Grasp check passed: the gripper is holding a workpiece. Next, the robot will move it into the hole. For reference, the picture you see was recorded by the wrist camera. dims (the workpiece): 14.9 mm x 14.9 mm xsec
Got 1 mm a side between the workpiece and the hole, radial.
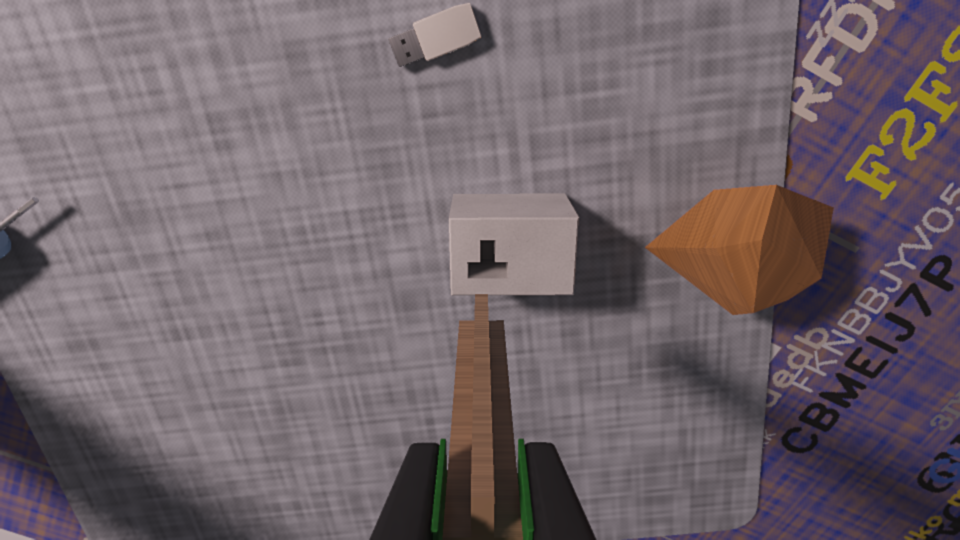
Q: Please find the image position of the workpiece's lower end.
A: (481, 314)

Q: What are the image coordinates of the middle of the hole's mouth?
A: (487, 259)

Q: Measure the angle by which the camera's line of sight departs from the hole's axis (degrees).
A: 21°

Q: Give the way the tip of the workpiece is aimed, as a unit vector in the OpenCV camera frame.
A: [0.00, -0.37, 0.93]

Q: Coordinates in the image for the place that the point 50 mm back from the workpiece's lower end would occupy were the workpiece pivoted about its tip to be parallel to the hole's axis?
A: (481, 404)

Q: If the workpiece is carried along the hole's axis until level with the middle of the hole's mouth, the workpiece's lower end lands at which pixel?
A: (481, 261)

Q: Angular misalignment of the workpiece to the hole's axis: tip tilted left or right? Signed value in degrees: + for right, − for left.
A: 0

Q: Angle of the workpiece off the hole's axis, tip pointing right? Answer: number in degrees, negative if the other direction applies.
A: 0

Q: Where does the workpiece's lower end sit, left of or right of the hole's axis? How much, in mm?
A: left, 3 mm

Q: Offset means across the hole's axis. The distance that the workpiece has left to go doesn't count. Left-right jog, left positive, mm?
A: -3 mm

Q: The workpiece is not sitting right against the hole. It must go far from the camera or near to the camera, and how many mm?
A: Near to the camera, by 1 mm.

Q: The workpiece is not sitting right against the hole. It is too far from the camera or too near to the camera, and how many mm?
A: Too far from the camera, by 1 mm.
